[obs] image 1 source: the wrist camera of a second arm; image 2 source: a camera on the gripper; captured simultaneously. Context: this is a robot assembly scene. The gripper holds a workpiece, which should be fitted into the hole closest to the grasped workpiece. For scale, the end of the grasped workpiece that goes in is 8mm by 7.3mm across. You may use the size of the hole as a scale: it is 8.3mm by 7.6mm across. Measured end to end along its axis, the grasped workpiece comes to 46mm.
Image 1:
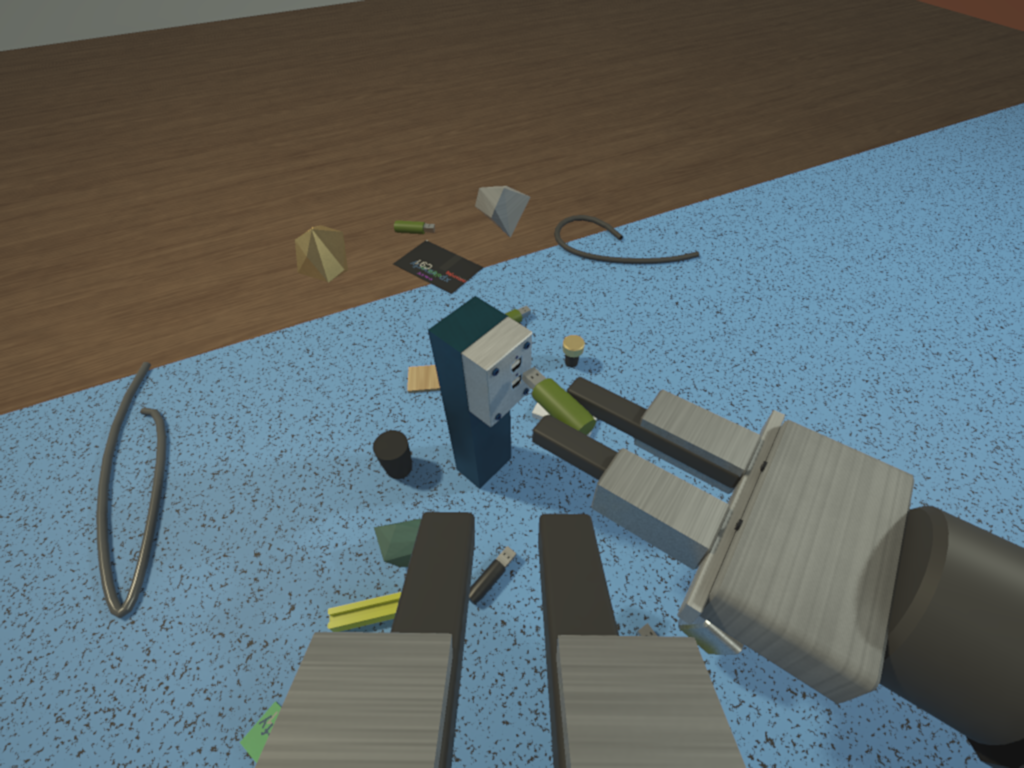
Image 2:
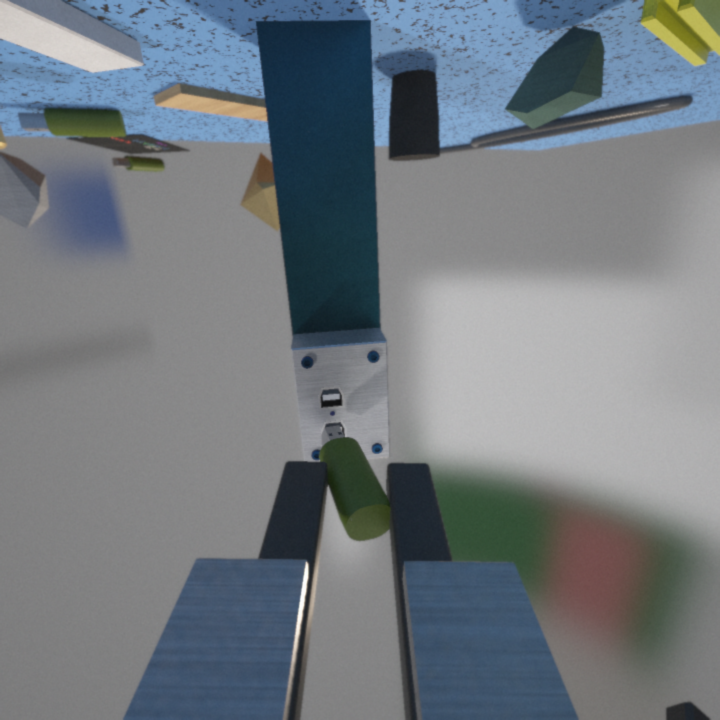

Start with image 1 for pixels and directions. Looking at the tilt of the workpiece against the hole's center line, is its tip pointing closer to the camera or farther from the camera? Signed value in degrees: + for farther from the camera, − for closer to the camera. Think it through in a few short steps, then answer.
If it were straight, the workpiece would be seen about 66° from end-on
It's seen about 59° from end-on
Its tail end leans 66 - 59 = 7° closer to the camera, so its tip points farther from the camera
Final answer: +7

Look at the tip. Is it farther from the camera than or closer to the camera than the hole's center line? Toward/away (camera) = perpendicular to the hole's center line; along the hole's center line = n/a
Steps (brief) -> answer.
Image 1: tip at (527, 374), hole at (516, 365)
Image 2: tip at (331, 434), hole at (334, 431)
Let g be the gap along the axis, d the offset away from image 1's camera, and s the offset downward in image 1
s ≈ 0.8 mm
In image 1 it looks 7.7 mm out along the axis: 0.9 g + 0.43 d = 7.7
In image 2 it looks 1.2 mm out along the axis: 0.52 g - 0.72 d - 0.46 s = 1.2
Solving: g = 7.1 mm, d = 3.0 mm
Final answer: Farther

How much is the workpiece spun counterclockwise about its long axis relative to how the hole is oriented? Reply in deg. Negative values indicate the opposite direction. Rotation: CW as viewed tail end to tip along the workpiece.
-4

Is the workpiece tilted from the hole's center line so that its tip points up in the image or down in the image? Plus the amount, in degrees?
8° up
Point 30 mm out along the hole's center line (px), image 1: (560, 394)
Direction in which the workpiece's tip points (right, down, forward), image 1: [-0.61, -0.60, 0.52]
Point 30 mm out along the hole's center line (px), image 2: (338, 479)
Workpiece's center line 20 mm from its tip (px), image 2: (345, 466)
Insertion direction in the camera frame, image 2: [-0.11, -0.35, 0.93]
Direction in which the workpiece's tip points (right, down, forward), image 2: [-0.30, -0.35, 0.89]
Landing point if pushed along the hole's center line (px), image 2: (331, 424)
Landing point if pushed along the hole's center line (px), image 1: (517, 367)

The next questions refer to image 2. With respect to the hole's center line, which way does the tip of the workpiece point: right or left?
Left
